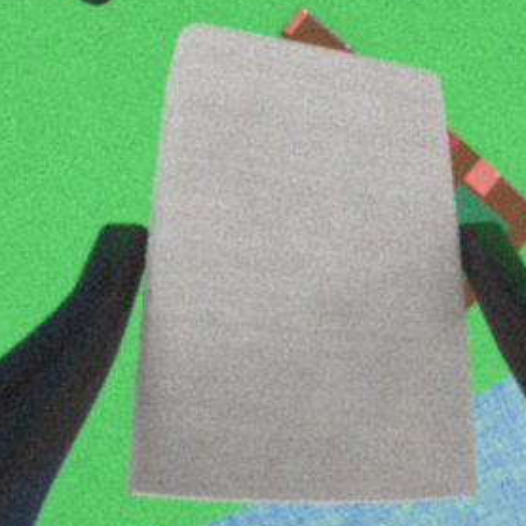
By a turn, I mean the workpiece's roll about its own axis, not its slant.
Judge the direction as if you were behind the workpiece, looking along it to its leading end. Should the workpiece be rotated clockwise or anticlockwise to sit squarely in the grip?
Anticlockwise
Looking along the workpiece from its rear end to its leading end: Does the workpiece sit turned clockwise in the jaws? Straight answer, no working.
Yes
